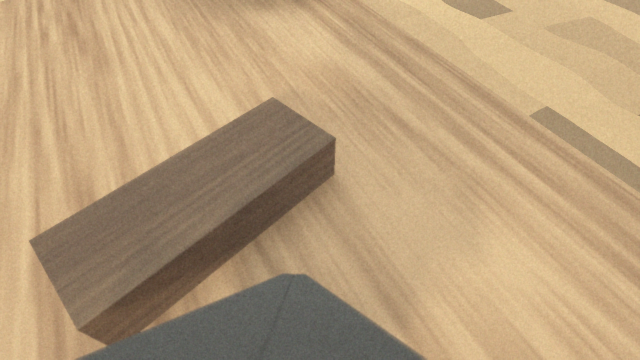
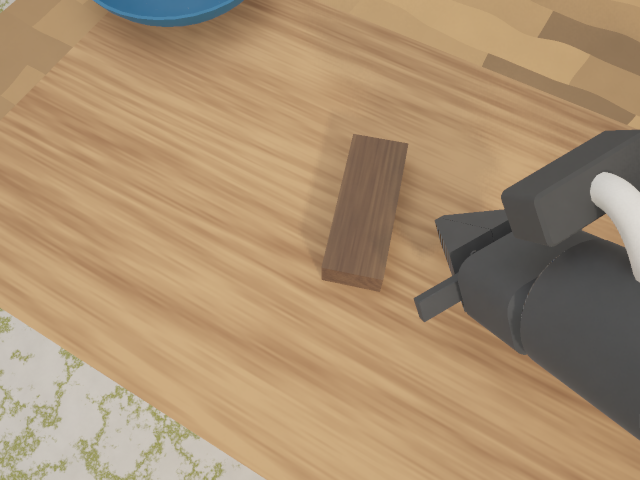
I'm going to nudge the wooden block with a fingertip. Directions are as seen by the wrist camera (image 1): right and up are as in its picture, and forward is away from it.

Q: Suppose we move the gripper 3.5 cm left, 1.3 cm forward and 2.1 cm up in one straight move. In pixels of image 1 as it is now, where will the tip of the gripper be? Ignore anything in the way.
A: (200, 226)

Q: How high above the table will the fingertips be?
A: 1.4 cm

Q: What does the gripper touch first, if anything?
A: The wooden block

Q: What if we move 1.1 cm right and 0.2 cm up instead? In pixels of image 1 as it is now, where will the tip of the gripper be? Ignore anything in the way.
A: (330, 292)
